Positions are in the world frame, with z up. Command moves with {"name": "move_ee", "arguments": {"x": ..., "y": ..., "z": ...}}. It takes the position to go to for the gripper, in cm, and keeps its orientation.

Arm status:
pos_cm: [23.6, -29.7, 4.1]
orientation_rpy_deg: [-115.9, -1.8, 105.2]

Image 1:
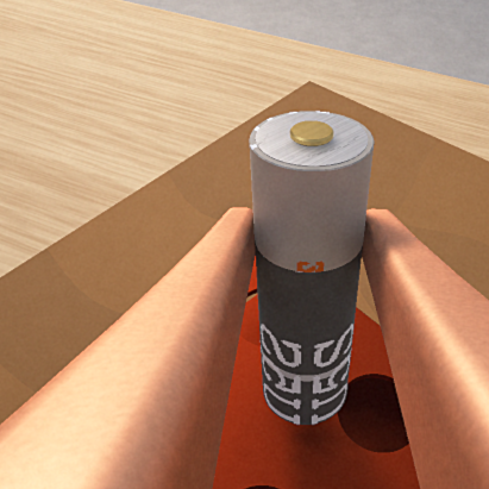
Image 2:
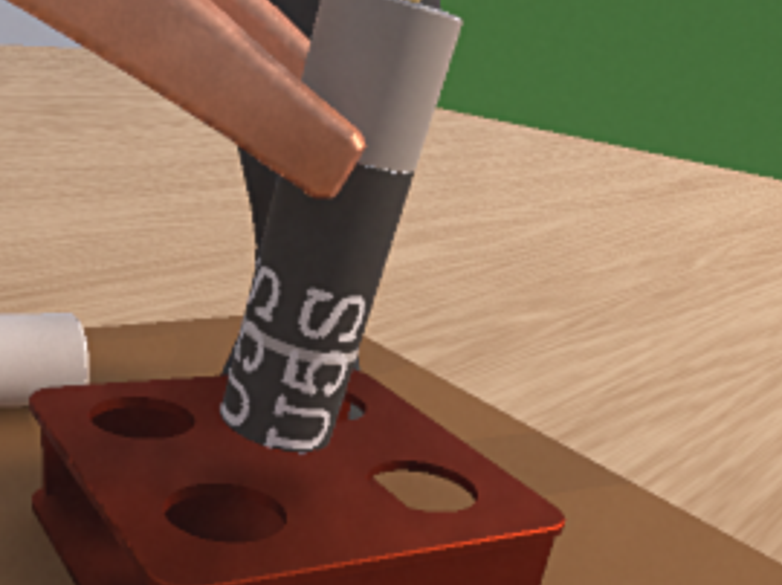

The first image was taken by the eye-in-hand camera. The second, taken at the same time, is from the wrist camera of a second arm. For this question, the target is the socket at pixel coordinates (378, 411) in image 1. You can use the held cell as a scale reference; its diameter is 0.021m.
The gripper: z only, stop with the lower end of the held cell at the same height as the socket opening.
{"name": "move_ee", "arguments": {"x": 23.6, "y": -29.7, "z": 3.2}}
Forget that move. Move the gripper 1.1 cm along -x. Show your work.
Now at [23.6, -29.7, 4.1]
Move by [-1.1, 0.0, 0.0]
x: 23.6 - 1.1 = 22.5
y: -29.7 + 0.0 = -29.7
z: 4.1 + 0.0 = 4.1
=> {"name": "move_ee", "arguments": {"x": 22.5, "y": -29.7, "z": 4.1}}
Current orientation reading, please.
[-115.9, -1.8, 105.2]
